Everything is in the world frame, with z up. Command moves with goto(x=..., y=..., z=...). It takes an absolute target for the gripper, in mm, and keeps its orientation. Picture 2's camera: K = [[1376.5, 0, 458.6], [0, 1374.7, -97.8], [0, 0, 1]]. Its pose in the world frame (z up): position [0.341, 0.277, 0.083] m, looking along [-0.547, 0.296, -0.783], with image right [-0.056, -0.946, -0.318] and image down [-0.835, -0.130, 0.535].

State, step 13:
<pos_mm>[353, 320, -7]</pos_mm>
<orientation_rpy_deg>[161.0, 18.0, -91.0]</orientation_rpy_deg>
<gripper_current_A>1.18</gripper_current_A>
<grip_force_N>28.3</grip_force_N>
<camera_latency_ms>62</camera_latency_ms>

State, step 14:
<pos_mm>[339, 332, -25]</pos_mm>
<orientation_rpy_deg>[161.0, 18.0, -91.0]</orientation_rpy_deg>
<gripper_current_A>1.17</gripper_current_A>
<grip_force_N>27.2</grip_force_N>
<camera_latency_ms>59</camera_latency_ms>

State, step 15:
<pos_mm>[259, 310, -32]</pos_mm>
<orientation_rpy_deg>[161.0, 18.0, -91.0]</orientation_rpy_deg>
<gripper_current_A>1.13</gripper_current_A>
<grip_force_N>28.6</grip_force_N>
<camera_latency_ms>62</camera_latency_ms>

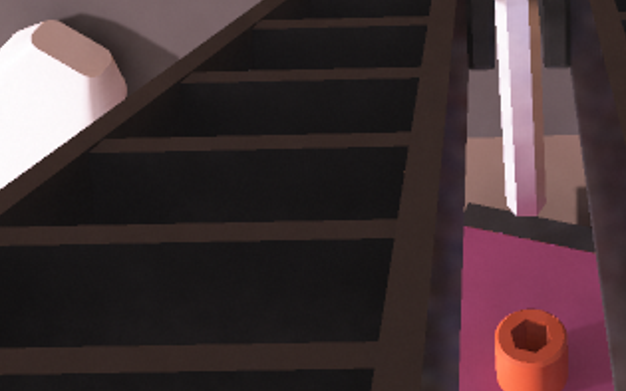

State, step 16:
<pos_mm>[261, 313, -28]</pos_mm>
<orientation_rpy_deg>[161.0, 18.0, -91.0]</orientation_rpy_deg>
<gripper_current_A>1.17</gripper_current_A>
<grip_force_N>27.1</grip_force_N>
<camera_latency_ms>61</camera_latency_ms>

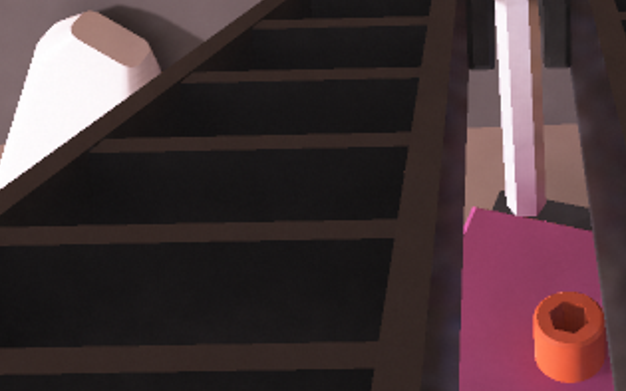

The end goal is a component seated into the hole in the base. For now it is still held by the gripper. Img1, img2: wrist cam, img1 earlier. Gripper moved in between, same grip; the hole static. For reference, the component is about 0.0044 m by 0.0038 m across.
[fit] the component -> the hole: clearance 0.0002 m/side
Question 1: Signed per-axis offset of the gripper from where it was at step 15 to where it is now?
[2, 3, 4]
